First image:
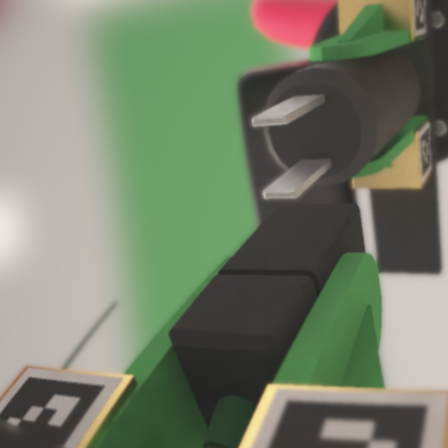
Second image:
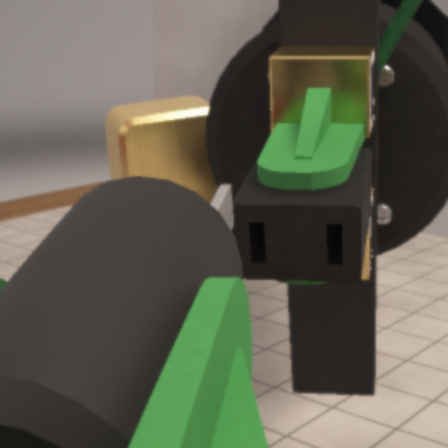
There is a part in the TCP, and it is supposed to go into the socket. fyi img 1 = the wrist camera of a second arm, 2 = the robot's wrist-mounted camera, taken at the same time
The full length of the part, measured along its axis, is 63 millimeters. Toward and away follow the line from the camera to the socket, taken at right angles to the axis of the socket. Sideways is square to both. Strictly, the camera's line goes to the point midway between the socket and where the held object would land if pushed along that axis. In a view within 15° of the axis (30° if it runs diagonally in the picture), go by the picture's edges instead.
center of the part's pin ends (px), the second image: (186, 204)
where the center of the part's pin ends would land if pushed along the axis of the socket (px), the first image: (247, 181)
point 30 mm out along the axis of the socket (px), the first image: (374, 192)
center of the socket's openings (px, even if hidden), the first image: (326, 267)
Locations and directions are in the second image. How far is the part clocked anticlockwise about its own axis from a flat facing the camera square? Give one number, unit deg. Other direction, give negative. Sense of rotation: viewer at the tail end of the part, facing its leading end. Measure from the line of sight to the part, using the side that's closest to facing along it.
+34
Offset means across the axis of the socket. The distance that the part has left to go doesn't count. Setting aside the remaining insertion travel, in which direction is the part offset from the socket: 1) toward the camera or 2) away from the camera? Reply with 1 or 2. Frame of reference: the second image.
1
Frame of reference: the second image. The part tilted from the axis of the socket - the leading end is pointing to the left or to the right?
left
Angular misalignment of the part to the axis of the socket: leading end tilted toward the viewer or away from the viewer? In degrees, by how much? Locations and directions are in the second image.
0°
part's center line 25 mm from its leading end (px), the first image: (326, 122)
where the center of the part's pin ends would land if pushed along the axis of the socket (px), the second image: (202, 181)
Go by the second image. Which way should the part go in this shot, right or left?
It should go right.
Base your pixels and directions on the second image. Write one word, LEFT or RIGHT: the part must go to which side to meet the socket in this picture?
RIGHT
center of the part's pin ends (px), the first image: (273, 158)
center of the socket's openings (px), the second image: (295, 243)
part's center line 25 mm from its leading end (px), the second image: (138, 285)
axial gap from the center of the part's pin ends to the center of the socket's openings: 0.99 cm
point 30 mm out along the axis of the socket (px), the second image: (263, 341)
